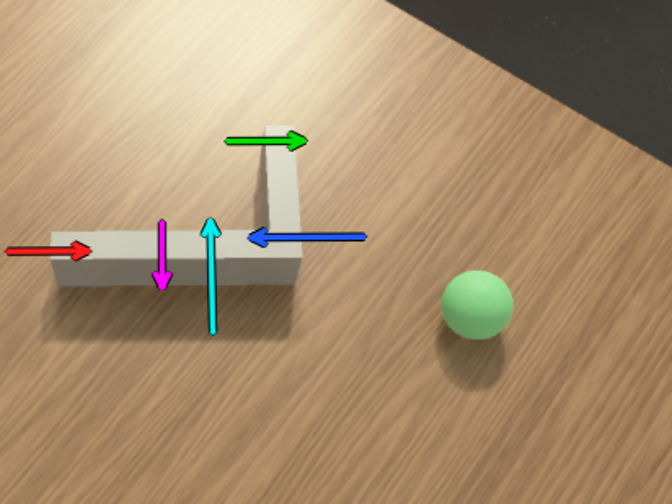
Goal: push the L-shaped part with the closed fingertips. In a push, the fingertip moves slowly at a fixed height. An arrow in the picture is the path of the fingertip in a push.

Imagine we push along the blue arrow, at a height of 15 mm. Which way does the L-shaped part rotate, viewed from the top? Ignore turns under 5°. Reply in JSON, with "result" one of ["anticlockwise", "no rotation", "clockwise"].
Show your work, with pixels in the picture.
The push goes from [363, 236] to [251, 237].
In the picture, it goes mostly left.
The center of mass is at [210, 236].
The push's line passes through the center of mass.
Pushing left, through the center of mass, slides it with almost no turn.
Answer: {"result": "no rotation"}
